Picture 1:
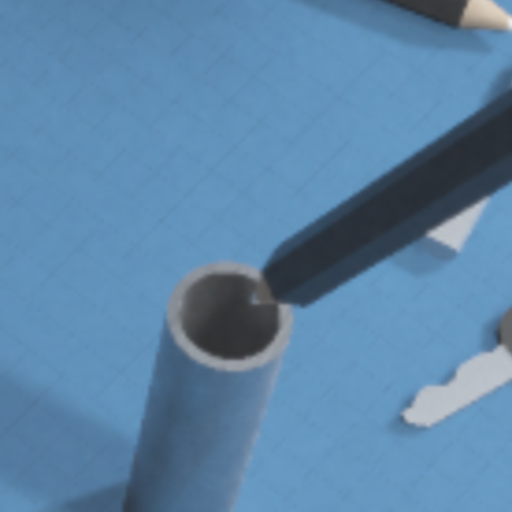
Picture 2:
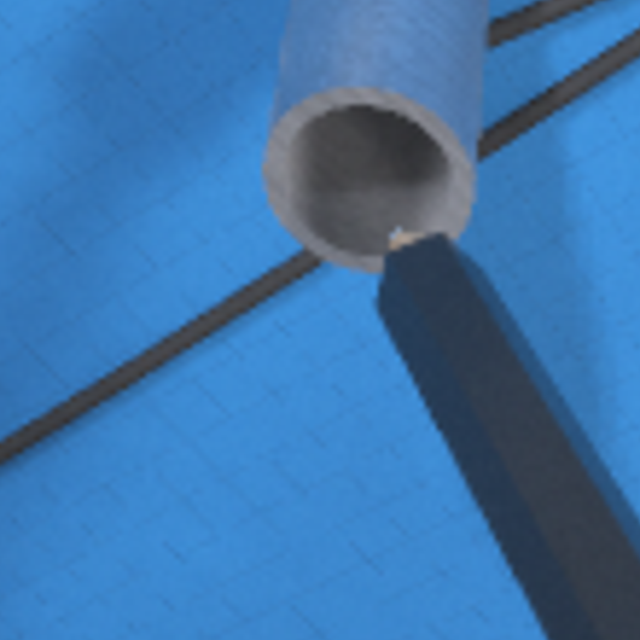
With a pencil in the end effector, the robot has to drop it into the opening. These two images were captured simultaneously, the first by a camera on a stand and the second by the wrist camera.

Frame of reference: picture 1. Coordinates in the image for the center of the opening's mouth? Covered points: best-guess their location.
x=229, y=315
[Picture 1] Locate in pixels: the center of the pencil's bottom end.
x=253, y=300
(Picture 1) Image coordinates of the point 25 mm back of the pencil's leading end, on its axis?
x=326, y=254
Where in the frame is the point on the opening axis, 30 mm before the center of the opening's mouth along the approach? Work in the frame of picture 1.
x=256, y=218
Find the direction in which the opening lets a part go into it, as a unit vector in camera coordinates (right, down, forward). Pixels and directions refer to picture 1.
[-0.03, 0.44, 0.90]
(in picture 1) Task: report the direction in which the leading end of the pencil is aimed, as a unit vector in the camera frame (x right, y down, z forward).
[-0.33, 0.22, 0.92]
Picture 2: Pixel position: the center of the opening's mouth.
x=368, y=183
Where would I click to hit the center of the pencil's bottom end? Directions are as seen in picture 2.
x=399, y=236
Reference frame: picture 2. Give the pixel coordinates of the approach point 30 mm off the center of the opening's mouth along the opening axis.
x=345, y=374
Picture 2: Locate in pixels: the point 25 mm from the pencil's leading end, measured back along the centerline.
x=457, y=338
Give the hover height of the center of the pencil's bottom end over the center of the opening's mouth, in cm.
1.1
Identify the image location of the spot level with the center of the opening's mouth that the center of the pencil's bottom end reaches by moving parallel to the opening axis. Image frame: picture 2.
x=406, y=172
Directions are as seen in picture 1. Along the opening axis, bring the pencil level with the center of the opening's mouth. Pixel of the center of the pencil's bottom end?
x=244, y=333
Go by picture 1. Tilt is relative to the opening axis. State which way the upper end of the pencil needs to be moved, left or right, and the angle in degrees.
Left, 20 degrees
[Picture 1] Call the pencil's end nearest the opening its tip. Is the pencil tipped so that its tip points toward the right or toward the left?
Its tip points toward the left.
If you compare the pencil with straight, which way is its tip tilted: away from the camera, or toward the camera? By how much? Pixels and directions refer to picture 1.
Away from the camera, 7 degrees
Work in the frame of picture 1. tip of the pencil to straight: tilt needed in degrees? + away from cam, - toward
-7°
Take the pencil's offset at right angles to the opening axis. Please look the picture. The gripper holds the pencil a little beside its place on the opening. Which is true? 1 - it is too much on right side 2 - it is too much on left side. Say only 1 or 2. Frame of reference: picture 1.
1
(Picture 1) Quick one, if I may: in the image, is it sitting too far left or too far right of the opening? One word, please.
right
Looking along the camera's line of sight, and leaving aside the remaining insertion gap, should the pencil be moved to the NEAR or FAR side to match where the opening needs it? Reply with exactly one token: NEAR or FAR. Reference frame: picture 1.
FAR
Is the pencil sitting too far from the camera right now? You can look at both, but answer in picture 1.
No
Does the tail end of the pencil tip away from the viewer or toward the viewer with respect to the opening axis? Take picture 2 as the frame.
Toward
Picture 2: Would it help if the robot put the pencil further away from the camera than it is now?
Yes
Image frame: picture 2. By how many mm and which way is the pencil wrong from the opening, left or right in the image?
4 mm right
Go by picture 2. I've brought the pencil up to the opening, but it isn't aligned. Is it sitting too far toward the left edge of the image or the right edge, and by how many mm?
The right edge, 4 mm
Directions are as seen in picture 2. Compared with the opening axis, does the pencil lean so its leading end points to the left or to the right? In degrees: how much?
14° left
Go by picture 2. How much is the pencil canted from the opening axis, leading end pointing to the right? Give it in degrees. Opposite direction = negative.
-14
